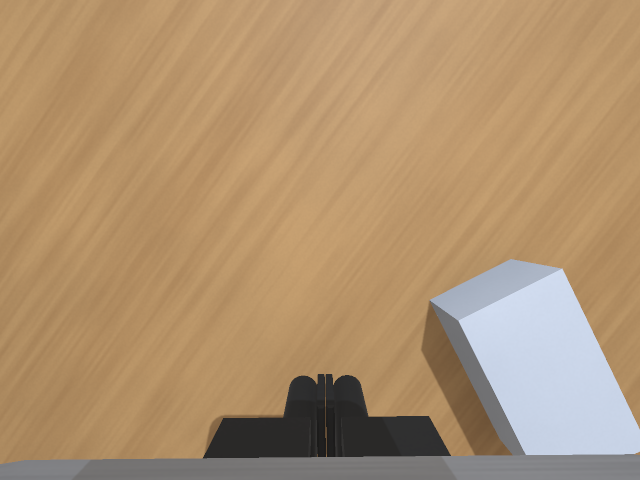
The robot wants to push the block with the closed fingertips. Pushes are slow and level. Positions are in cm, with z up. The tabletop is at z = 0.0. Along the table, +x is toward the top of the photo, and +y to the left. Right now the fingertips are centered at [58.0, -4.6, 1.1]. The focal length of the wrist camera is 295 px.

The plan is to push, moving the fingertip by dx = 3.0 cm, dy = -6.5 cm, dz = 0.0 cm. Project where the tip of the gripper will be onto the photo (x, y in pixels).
[543, 301]

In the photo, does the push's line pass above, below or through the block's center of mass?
Above it

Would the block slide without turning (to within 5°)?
No

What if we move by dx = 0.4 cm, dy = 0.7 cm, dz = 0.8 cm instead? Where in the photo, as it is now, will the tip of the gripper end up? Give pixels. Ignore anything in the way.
[300, 402]

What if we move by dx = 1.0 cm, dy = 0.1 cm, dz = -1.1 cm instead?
[322, 351]

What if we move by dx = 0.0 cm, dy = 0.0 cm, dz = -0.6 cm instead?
[325, 387]

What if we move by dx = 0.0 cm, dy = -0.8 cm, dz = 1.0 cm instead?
[356, 421]
